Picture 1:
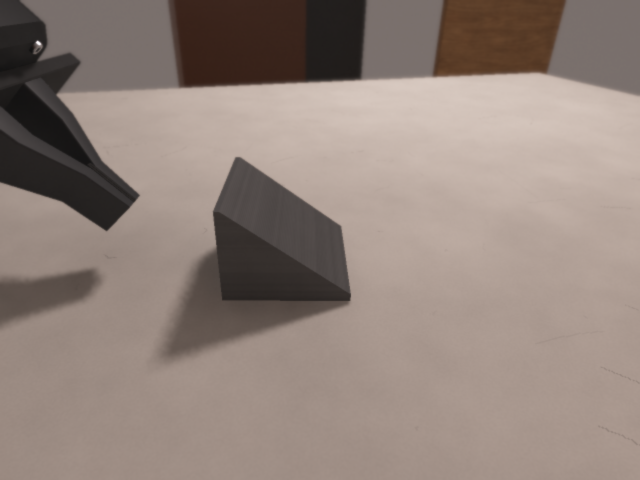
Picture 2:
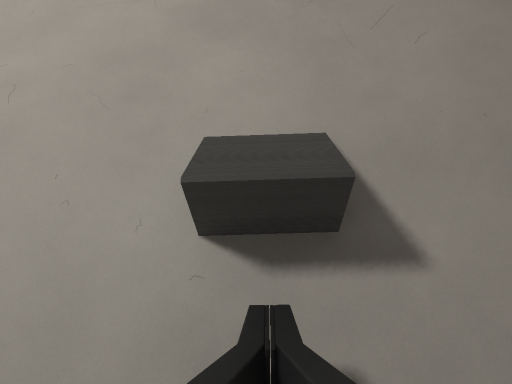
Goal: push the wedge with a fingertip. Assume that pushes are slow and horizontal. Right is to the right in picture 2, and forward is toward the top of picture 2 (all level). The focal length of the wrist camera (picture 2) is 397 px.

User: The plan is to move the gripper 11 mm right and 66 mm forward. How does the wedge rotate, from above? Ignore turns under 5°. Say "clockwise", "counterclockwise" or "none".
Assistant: counterclockwise
